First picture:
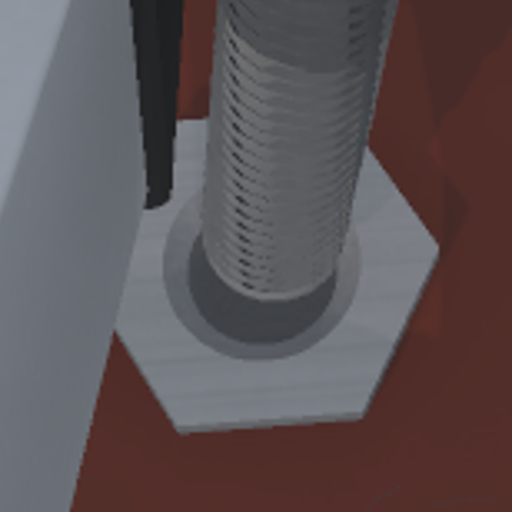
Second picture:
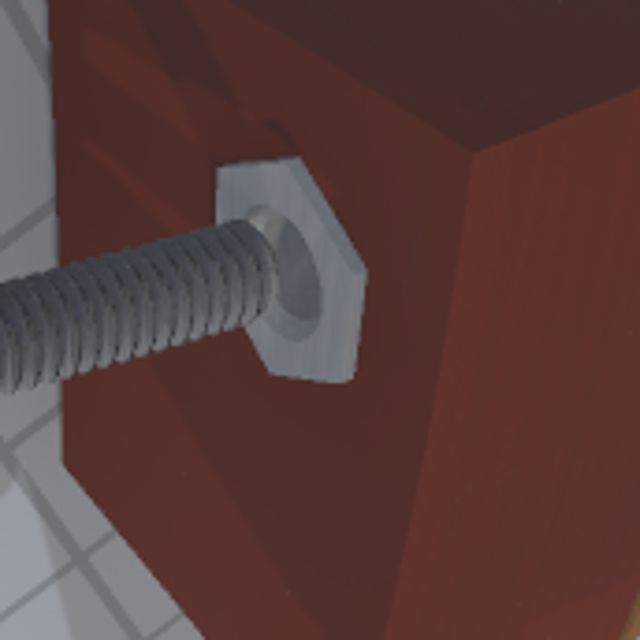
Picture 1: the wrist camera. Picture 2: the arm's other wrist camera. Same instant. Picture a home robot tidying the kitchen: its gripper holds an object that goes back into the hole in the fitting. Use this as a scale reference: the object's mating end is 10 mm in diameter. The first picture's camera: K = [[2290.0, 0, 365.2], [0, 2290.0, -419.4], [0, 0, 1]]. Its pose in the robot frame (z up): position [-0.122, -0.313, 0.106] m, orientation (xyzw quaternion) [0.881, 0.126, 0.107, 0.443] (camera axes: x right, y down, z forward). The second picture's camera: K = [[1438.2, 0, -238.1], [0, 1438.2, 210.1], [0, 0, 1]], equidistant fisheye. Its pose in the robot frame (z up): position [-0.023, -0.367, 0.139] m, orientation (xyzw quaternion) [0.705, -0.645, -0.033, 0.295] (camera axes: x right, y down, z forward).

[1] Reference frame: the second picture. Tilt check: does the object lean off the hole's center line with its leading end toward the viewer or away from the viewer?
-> away
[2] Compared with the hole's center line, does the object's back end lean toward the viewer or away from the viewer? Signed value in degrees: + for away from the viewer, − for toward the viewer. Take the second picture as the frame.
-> -3
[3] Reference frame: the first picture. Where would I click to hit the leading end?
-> [272, 232]
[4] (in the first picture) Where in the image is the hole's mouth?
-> [261, 261]
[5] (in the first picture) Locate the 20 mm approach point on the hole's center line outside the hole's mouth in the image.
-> [249, 148]
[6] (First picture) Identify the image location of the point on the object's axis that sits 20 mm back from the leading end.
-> [290, 112]
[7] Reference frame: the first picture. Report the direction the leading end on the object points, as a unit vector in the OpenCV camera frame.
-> [-0.09, 0.59, 0.80]
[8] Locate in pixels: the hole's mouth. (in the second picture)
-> [278, 273]
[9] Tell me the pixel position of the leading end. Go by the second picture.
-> [250, 269]
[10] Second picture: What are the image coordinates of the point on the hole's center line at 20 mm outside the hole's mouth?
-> [98, 342]
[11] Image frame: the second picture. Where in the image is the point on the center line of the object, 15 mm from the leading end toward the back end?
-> [116, 307]
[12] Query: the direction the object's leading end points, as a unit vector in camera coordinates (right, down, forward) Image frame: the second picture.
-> [0.94, -0.21, 0.26]
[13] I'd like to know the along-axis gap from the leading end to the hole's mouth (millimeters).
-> 2.6
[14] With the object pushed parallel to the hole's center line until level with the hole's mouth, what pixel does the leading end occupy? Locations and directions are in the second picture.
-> [272, 260]
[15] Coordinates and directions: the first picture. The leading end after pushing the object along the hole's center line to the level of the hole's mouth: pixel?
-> [274, 246]
